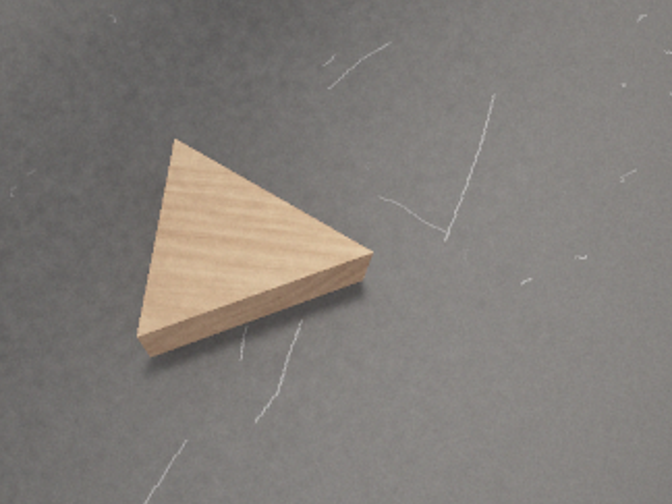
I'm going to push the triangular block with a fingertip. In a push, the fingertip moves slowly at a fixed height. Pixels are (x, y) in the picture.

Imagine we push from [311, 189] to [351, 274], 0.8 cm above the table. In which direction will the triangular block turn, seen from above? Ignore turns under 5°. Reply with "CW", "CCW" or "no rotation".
CW
